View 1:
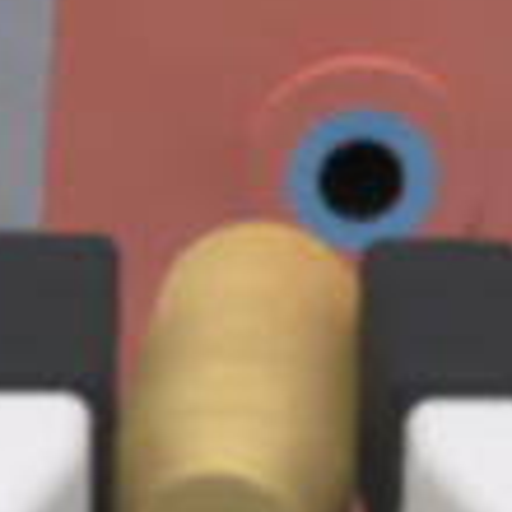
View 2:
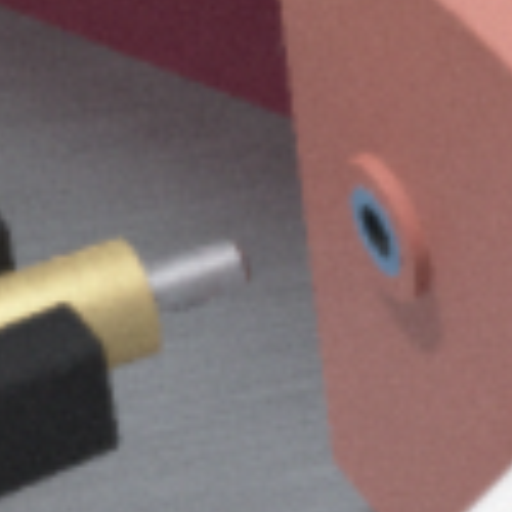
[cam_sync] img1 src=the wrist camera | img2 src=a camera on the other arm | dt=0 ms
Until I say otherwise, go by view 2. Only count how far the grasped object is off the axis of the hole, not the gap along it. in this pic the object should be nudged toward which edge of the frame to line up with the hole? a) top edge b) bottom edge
b

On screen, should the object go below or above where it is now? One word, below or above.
below

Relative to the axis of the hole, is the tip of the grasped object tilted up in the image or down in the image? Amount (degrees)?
Down, 5 degrees

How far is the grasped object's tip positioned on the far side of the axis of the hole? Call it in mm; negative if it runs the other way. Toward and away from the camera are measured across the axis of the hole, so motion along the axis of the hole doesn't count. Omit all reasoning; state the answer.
6

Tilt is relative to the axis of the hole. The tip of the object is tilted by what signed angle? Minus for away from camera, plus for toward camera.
+2°

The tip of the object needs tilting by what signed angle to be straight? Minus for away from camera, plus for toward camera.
-2°
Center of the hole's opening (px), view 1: (361, 180)
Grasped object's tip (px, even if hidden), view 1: (270, 270)
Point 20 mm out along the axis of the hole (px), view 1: (382, 280)
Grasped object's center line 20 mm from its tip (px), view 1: (250, 373)
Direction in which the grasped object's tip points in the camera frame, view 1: [0.08, -0.32, 0.94]
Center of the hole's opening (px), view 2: (376, 231)
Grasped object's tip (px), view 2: (243, 261)
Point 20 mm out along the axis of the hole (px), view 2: (197, 310)
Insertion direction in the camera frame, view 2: [0.78, -0.36, 0.52]
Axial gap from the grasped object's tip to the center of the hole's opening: 12 mm
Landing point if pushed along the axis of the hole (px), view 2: (347, 216)
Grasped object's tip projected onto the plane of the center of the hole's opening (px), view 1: (264, 211)

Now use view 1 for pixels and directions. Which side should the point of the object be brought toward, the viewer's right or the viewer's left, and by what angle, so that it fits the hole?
The viewer's left, 4°
